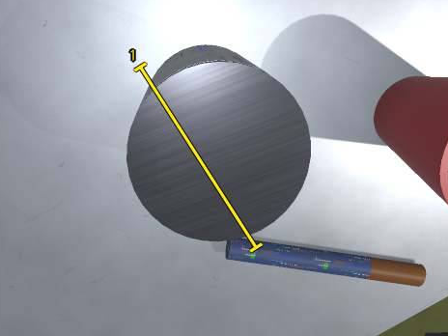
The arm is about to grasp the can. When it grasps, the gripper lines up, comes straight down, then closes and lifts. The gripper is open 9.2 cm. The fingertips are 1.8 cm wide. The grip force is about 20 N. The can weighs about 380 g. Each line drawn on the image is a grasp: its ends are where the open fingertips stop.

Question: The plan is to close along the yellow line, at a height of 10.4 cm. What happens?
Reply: It's held firmly, and lifts cleanly.
